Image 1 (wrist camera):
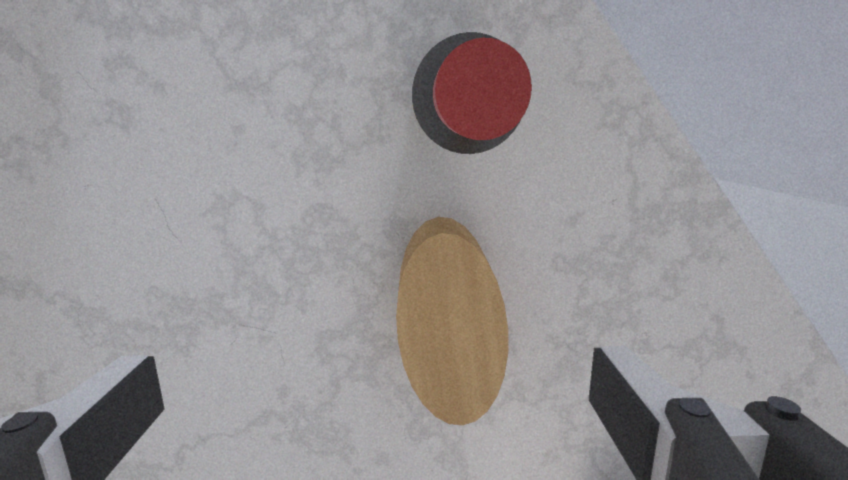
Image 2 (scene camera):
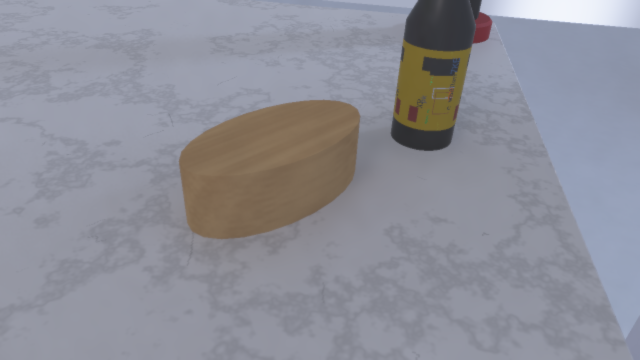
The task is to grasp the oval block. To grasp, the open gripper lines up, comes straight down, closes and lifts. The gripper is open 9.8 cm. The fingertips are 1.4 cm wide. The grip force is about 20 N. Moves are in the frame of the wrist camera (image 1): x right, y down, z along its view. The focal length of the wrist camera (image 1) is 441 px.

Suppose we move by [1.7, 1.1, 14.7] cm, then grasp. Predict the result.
It's held firmly, and lifts cleanly.

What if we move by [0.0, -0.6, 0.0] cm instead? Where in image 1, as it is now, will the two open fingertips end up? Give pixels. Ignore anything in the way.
[160, 354] and [590, 346]

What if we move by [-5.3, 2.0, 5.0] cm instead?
[92, 393] and [381, 387]

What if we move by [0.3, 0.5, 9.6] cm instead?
[297, 324] and [516, 320]

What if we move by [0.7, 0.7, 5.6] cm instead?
[274, 352] and [549, 346]

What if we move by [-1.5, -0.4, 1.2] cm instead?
[129, 352] and [514, 344]

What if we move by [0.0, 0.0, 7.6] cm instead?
[273, 321] and [519, 316]

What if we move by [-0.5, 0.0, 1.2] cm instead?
[169, 367] and [553, 359]
